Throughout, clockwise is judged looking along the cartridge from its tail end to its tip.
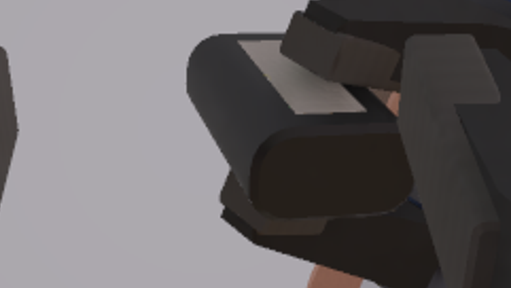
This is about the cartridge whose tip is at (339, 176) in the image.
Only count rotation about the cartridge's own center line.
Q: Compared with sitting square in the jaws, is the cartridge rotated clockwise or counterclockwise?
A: clockwise
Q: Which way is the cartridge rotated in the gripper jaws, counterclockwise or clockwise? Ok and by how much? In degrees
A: clockwise, 18°
